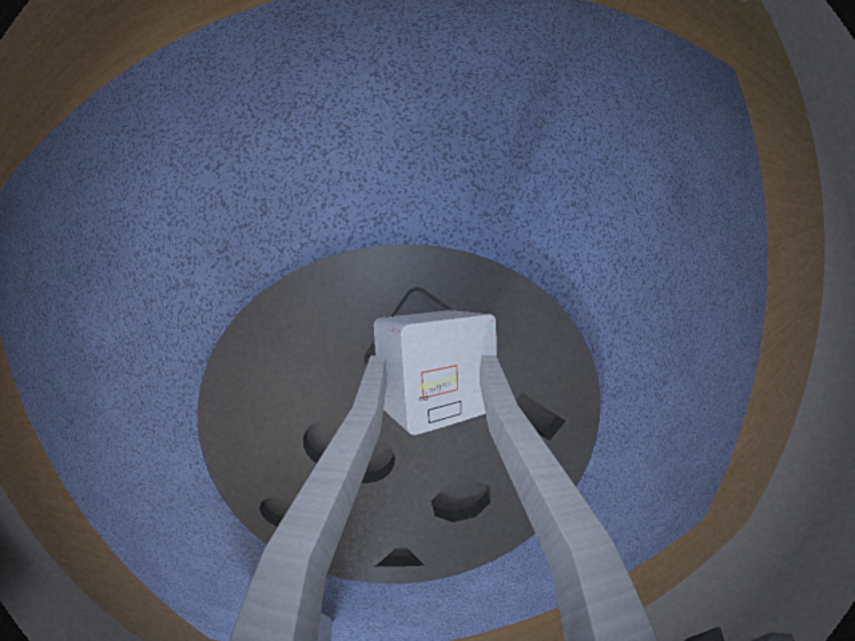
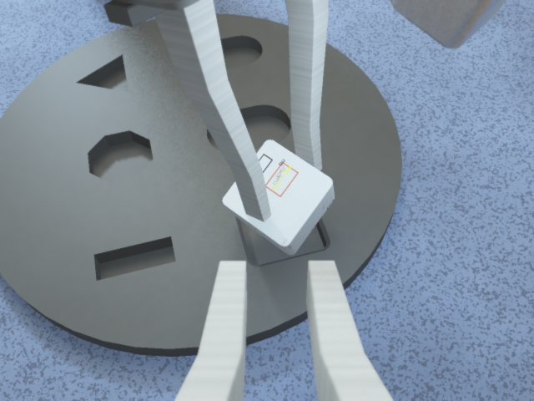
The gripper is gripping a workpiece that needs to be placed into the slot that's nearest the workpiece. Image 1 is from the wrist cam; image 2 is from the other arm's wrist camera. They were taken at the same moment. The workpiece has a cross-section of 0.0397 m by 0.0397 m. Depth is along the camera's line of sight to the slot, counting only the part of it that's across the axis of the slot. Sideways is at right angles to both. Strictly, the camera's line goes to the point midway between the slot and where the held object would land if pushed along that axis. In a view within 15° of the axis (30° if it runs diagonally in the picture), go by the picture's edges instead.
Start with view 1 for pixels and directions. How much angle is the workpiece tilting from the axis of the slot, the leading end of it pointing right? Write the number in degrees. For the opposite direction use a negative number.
-21.2
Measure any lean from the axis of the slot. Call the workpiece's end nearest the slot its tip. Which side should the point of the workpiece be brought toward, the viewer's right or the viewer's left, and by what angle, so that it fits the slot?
The viewer's right, 21.2°
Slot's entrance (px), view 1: (425, 348)
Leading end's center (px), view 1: (419, 359)
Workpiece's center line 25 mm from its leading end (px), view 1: (451, 372)
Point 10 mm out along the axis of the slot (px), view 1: (428, 355)
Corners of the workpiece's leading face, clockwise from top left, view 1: (372, 318), (456, 309), (458, 392), (380, 411)
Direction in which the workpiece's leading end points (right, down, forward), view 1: [-0.48, -0.09, 0.87]
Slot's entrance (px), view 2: (280, 223)
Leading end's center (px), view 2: (284, 205)
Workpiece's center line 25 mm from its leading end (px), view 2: (277, 192)
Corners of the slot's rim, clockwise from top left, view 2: (234, 201), (305, 185), (328, 246), (252, 264)
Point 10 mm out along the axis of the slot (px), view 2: (280, 212)
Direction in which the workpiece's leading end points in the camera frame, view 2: [0.16, 0.24, 0.96]
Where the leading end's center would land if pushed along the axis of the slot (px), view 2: (284, 217)
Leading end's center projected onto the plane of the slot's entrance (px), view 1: (416, 350)
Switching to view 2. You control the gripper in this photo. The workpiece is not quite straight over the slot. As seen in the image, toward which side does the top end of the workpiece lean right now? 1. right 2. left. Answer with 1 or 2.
2
